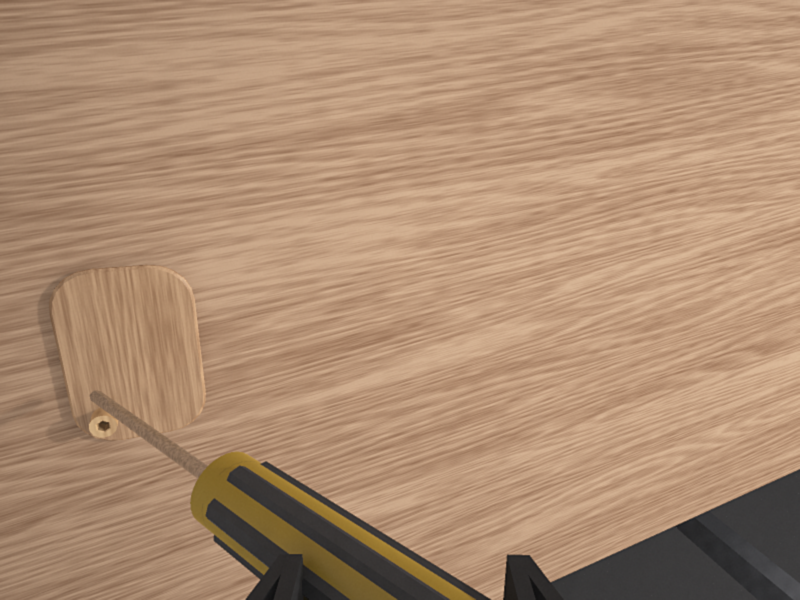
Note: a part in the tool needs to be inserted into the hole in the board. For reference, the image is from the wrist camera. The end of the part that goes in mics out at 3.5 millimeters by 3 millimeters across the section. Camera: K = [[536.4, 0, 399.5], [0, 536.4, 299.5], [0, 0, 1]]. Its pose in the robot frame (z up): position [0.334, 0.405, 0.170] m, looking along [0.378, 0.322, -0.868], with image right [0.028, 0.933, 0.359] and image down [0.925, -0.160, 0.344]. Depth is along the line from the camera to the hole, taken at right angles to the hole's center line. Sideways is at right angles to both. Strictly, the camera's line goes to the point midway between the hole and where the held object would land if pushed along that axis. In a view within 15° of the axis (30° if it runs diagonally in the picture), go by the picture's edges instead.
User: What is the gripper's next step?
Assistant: Swing the part's back end 27.4 degrees to the left and 13.1 degrees further from the camera, pivoting on its tip. Shift the part 4.1 mm to the right and 12.2 mm further from the camera. Then push it straight in.

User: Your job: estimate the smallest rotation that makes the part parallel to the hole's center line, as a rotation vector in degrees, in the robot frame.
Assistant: [30, 0, 0]

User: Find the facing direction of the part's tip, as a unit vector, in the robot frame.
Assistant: [0.01, -0.50, -0.86]

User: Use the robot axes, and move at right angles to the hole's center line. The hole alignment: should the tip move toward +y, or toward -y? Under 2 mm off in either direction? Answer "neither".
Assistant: neither

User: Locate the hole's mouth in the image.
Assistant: (103, 426)

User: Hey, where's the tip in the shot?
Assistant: (95, 395)

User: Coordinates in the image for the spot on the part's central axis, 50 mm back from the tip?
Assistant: (187, 461)

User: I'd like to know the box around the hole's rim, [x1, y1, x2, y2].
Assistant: [96, 421, 109, 431]

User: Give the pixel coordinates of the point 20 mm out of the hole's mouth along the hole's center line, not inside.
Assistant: (94, 466)

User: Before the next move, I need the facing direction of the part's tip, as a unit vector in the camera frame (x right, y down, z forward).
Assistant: [-0.78, -0.21, 0.59]

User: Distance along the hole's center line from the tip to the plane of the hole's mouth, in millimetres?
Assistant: 3.1 mm

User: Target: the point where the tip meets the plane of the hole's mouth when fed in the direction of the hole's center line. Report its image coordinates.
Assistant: (96, 390)
